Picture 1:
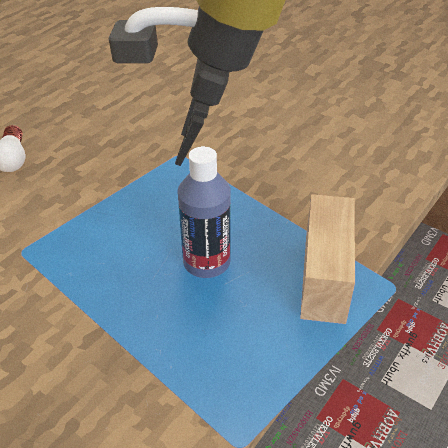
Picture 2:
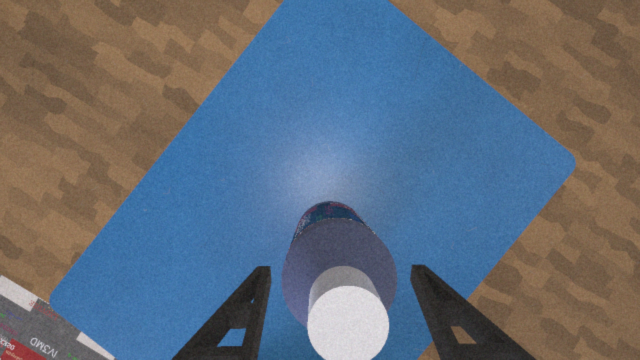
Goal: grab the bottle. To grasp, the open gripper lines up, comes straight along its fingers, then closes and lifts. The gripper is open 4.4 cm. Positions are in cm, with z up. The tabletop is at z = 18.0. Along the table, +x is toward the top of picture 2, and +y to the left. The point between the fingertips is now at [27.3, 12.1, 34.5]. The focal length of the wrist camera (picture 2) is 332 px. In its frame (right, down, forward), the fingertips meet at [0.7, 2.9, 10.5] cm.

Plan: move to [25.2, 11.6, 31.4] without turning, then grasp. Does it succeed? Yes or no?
Yes

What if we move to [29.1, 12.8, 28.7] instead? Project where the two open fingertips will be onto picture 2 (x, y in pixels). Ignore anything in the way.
[273, 198] and [364, 197]

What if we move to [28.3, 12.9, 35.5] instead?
[235, 250] and [392, 248]

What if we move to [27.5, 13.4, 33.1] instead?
[240, 256] and [364, 255]

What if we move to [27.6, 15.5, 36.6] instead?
[121, 288] and [298, 287]

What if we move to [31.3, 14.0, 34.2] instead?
[211, 144] and [350, 143]

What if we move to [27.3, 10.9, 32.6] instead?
[309, 257] and [427, 256]

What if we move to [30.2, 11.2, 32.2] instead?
[301, 178] and [416, 177]
